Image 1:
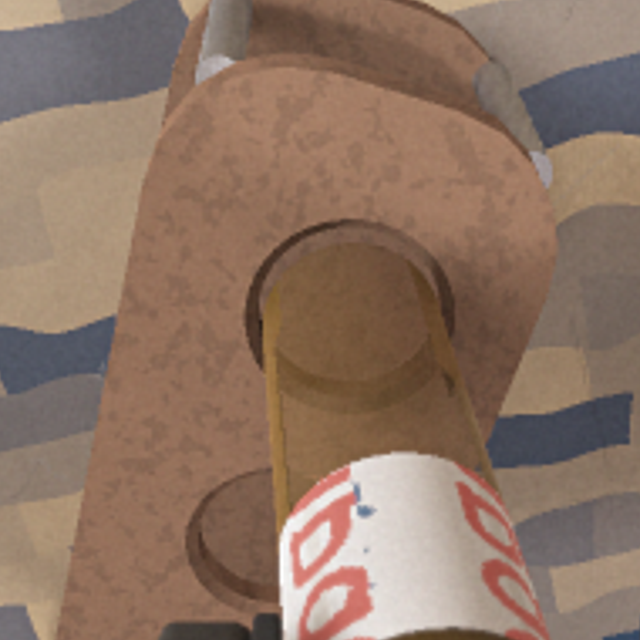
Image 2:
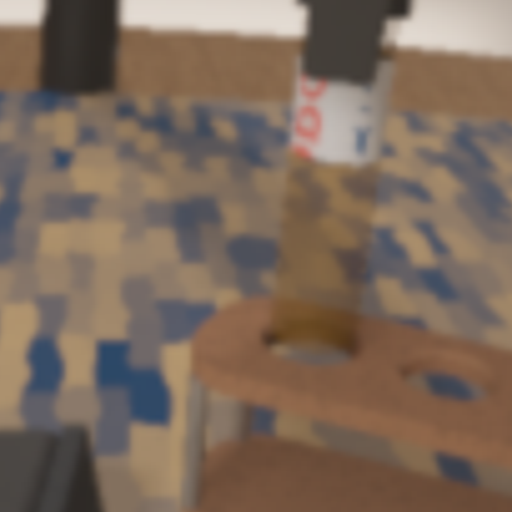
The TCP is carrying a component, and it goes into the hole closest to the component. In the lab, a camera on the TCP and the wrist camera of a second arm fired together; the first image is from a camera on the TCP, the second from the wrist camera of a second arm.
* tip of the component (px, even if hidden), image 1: [350, 324]
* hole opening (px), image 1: [350, 321]
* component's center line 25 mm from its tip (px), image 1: [373, 439]
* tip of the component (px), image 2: [312, 338]
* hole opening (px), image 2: [312, 340]
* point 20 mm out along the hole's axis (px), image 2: [322, 259]
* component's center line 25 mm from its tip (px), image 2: [325, 233]
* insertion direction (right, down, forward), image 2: [-0.13, 0.86, 0.49]
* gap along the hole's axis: 0.6 mm
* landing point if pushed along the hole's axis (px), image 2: [312, 340]
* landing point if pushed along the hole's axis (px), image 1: [350, 321]
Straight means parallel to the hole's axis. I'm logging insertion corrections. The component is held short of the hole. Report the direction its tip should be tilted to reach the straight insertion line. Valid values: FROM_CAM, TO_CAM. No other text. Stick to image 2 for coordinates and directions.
FROM_CAM
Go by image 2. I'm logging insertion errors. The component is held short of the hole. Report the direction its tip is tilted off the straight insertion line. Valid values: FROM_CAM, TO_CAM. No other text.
TO_CAM
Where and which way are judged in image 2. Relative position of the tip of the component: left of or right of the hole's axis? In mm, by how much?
0.0 mm
